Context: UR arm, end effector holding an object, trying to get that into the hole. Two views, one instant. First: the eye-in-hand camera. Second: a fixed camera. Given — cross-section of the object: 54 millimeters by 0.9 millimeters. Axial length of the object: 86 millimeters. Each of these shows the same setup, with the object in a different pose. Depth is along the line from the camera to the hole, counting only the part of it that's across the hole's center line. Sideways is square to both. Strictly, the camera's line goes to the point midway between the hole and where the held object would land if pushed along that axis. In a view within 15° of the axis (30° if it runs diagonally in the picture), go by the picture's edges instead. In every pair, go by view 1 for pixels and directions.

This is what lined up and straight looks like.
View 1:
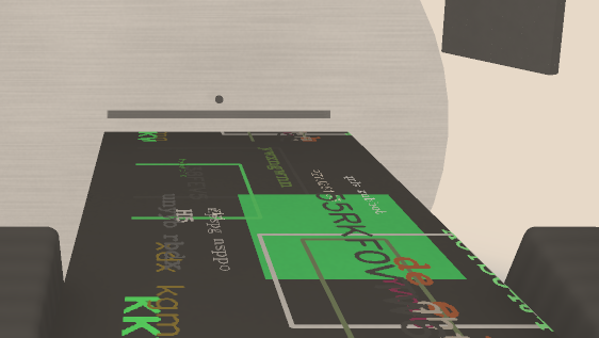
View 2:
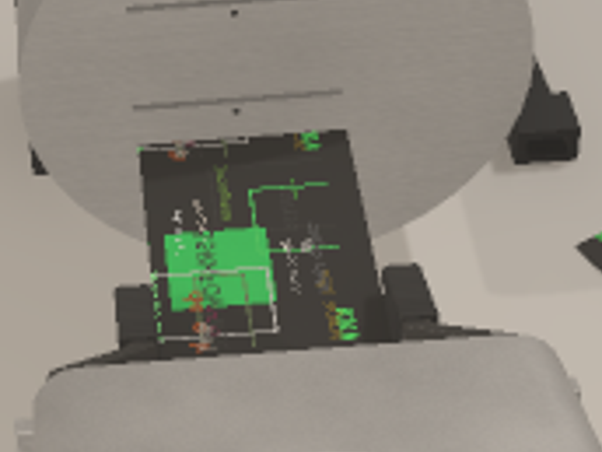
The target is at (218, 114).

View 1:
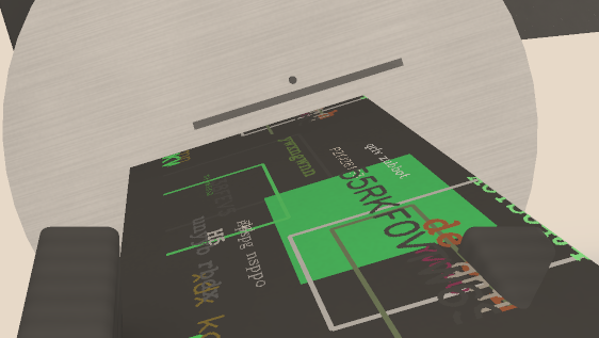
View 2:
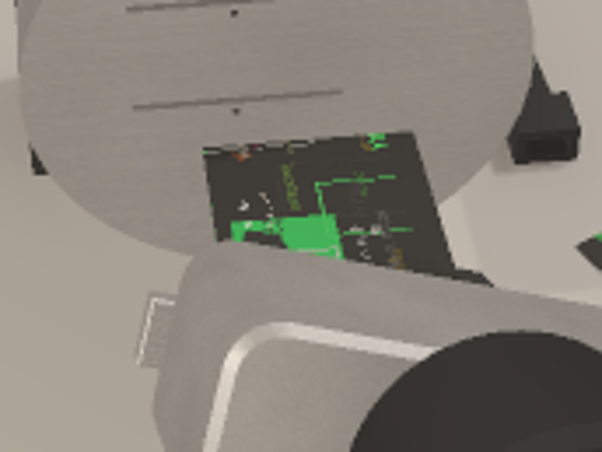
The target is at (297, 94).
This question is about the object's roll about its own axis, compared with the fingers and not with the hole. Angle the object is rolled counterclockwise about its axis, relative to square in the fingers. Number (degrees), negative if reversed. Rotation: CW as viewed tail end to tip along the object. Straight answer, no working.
18.0
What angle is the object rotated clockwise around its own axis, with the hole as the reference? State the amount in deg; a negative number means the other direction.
-0.2
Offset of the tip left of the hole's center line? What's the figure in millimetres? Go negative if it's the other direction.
15
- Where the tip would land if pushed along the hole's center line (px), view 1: (237, 119)

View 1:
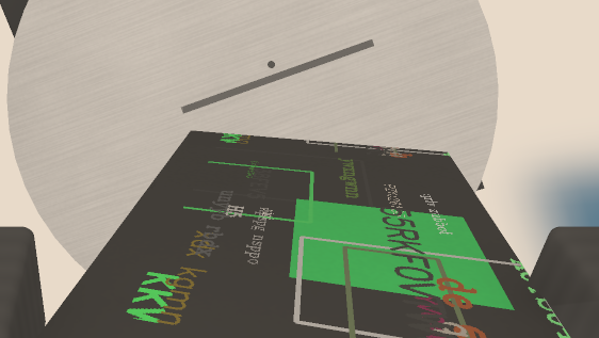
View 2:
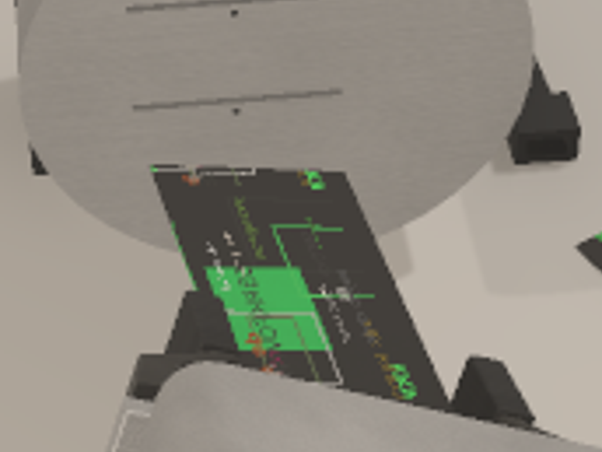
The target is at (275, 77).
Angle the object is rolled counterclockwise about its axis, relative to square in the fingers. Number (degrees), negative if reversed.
-0.2
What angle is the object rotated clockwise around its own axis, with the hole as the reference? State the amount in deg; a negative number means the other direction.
21.0
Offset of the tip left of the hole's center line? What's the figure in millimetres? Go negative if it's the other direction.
-3
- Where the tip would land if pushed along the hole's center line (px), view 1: (286, 101)

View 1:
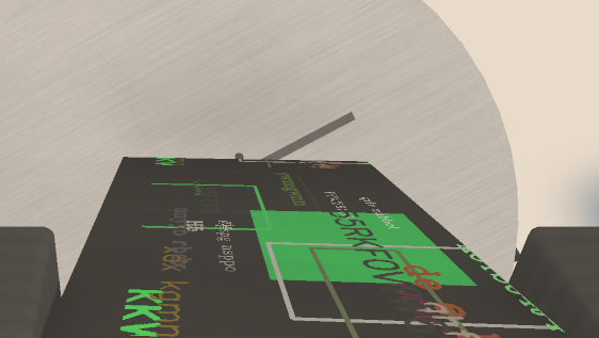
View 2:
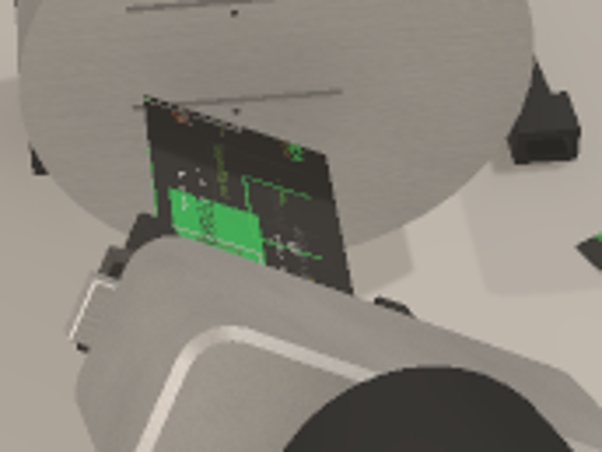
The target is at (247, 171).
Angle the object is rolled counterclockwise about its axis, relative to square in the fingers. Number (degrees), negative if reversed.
-0.2
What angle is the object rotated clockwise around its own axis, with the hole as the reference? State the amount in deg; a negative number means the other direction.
29.1
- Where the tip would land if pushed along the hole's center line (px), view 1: (241, 154)

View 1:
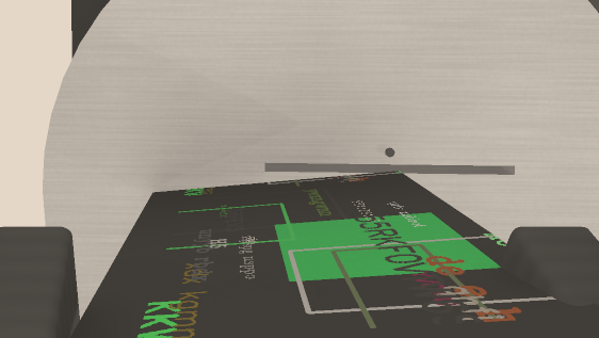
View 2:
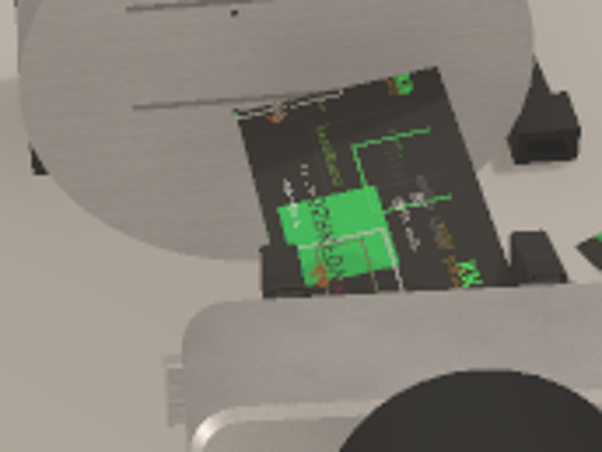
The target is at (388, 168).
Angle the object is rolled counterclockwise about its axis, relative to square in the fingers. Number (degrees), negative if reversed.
6.6
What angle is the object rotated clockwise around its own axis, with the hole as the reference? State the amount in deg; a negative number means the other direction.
-7.3
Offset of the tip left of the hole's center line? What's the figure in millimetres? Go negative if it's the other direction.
26
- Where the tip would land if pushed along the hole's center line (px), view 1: (271, 179)
